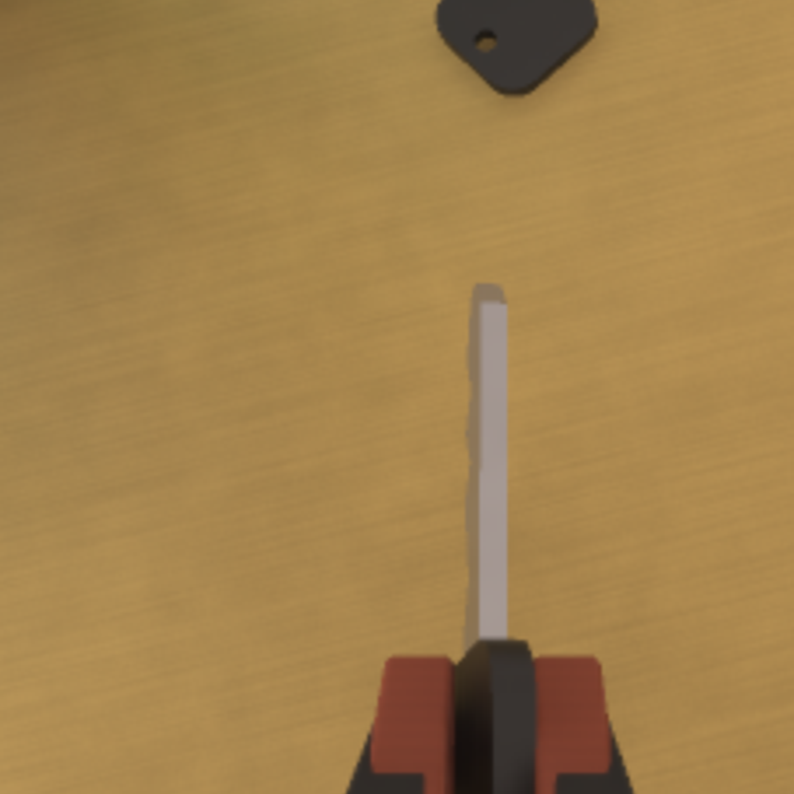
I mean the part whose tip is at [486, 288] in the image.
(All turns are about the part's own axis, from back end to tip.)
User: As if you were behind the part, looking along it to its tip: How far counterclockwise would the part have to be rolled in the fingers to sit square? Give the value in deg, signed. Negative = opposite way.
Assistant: 12.0
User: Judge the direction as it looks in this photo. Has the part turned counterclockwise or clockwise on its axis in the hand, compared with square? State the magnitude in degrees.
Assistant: 12.0° clockwise
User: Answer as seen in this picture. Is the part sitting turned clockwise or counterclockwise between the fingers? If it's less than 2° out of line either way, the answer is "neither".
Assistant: clockwise
